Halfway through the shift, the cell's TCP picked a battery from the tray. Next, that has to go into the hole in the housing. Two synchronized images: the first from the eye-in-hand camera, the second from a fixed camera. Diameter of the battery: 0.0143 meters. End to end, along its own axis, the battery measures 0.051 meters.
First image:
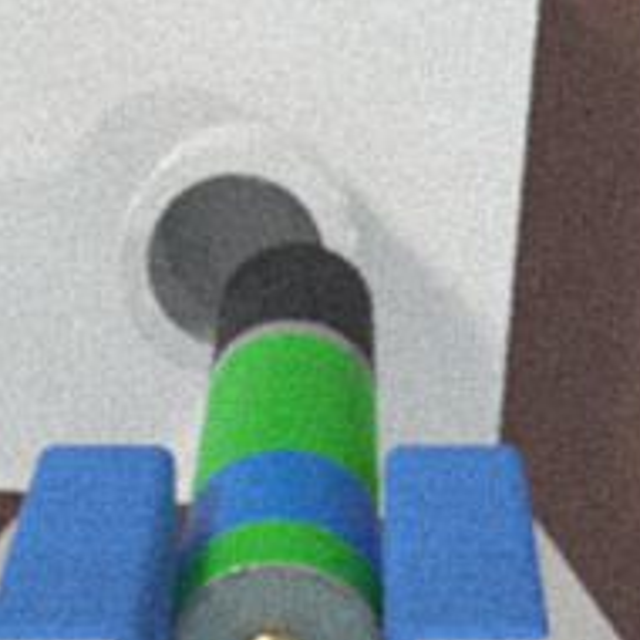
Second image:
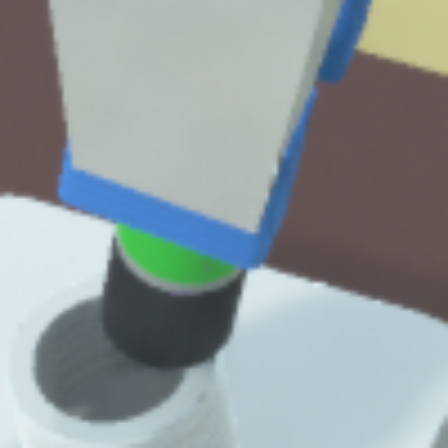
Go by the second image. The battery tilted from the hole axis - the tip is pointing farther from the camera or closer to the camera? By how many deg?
Farther, 8°
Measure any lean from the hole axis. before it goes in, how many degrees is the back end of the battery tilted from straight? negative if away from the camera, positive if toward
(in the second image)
+8°
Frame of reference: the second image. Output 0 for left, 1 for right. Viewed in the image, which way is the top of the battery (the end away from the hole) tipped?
1
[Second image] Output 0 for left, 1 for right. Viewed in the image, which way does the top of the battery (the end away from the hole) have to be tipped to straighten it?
0
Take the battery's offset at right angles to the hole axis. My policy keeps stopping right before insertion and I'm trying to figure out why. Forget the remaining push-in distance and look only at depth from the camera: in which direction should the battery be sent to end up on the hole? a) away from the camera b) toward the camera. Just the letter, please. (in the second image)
b
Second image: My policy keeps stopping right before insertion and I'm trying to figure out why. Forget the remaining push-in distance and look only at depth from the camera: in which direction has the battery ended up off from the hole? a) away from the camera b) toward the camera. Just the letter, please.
a
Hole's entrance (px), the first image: (236, 261)
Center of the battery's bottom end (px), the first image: (297, 310)
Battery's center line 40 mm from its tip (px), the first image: (281, 566)
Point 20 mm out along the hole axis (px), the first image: (223, 306)
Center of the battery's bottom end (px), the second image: (167, 313)
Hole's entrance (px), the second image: (112, 357)
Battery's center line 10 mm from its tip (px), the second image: (178, 264)
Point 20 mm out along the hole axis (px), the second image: (85, 243)
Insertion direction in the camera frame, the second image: [0.01, 0.63, 0.78]
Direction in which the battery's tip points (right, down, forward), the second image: [-0.23, 0.55, 0.80]
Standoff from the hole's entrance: 1.8 mm
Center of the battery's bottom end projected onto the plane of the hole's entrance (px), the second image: (169, 323)
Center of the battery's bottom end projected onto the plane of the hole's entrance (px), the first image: (297, 306)
